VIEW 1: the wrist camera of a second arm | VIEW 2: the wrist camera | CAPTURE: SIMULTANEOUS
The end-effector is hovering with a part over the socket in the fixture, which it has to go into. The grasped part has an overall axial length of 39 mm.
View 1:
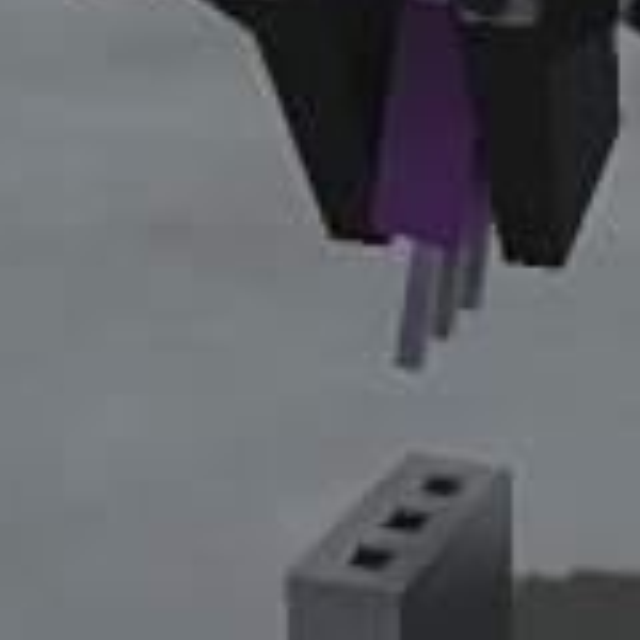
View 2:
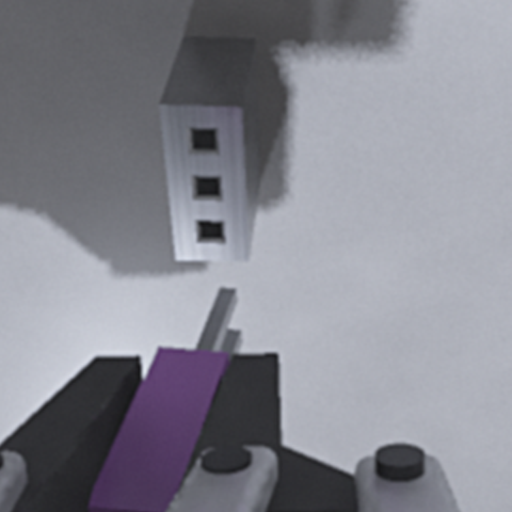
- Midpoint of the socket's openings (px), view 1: (404, 519)
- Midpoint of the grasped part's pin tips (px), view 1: (439, 334)
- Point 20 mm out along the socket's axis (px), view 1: (403, 329)
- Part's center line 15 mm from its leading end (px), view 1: (459, 201)
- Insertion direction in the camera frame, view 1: [-0.06, 0.94, 0.33]
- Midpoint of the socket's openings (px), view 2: (207, 188)
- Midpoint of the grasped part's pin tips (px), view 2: (234, 334)
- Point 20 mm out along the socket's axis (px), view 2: (186, 277)
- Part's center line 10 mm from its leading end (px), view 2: (216, 385)
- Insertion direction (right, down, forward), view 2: [-0.02, -0.60, 0.80]
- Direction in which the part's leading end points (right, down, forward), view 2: [0.12, -0.59, 0.80]
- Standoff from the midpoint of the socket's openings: 11.6 mm
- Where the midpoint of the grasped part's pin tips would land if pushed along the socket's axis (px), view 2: (241, 283)
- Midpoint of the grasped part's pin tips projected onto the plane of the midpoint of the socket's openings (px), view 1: (439, 436)

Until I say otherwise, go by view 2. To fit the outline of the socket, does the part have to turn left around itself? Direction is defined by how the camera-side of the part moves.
No

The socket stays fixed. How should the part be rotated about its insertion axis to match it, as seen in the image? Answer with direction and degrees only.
clockwise 3 degrees

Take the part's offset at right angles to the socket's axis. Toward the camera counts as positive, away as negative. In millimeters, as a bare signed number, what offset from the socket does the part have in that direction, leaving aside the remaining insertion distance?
-17.0

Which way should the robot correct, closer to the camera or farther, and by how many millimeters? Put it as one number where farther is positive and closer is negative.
-17.0 mm

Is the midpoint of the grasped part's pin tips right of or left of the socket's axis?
Right

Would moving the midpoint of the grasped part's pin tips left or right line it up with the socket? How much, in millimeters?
7.7 mm left

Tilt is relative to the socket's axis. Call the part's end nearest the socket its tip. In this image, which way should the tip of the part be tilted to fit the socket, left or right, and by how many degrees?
Left, 8 degrees

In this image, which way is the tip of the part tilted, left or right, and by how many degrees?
Right, 8 degrees

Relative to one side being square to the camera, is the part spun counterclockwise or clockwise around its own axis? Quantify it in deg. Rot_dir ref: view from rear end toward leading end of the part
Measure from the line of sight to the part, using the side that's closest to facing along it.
20° counterclockwise

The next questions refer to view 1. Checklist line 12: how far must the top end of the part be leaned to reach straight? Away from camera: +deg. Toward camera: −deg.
3°

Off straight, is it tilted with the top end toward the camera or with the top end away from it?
Top toward
